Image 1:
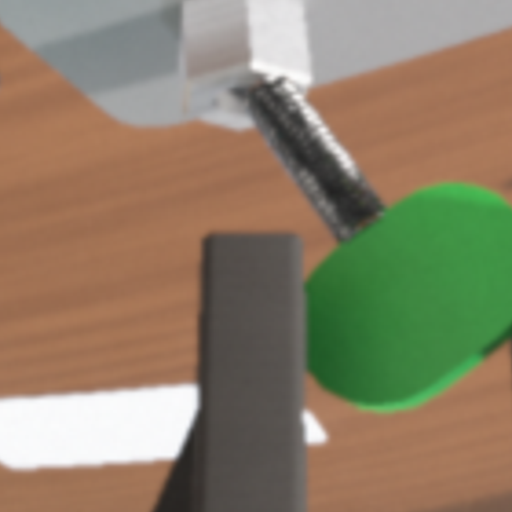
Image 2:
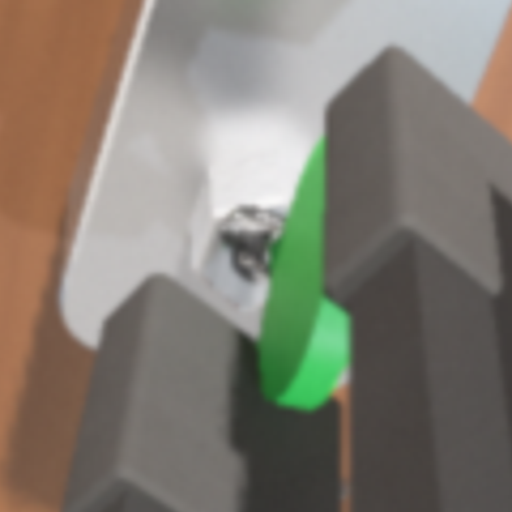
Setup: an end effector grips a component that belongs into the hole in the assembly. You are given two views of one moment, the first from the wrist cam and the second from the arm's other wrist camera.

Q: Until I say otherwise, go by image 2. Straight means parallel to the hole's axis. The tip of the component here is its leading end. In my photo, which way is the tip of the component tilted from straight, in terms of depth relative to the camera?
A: Away from the camera
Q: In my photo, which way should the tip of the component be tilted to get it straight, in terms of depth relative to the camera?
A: Toward the camera
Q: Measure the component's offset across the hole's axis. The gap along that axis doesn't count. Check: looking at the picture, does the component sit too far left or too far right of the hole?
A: Too far left
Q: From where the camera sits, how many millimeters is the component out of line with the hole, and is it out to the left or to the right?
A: 0.9 mm, to the left
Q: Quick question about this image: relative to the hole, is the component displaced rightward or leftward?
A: It's displaced leftward.
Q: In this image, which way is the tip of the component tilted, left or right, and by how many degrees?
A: Left, 12 degrees
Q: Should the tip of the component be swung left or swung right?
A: It should be swung right.
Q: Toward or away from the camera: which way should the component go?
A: Away from the camera
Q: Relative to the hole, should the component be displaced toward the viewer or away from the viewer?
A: Away from the viewer
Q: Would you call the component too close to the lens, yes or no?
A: Yes
